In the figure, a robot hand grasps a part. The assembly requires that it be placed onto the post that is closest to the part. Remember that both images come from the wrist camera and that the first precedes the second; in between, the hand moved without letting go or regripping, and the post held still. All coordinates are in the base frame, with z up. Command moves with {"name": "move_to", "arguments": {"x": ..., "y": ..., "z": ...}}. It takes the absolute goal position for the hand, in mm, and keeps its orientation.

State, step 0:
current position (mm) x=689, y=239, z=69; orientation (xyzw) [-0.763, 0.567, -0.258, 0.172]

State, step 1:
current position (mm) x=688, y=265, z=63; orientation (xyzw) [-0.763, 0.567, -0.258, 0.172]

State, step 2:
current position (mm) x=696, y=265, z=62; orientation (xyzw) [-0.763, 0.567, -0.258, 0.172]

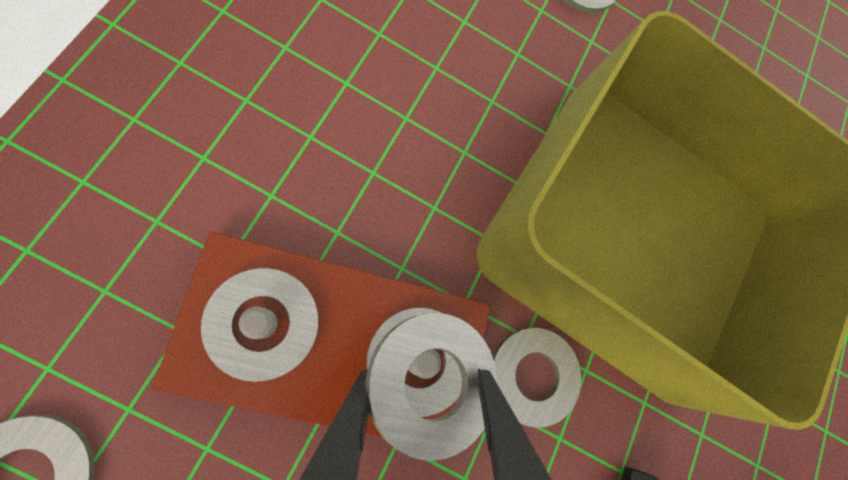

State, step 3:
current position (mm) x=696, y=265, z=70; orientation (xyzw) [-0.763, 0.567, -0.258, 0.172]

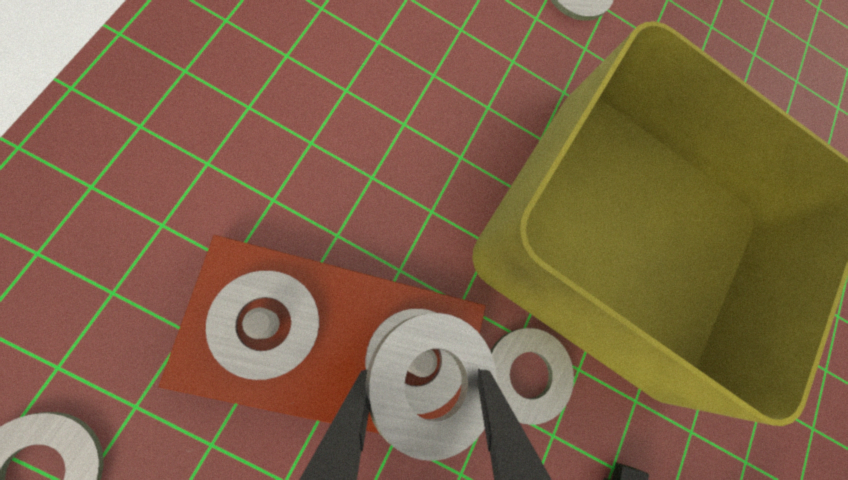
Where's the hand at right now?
x=696, y=265, z=70

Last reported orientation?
[-0.763, 0.567, -0.258, 0.172]

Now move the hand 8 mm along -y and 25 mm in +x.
{"name": "move_to", "arguments": {"x": 721, "y": 257, "z": 70}}

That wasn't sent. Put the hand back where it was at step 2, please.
{"name": "move_to", "arguments": {"x": 696, "y": 265, "z": 62}}
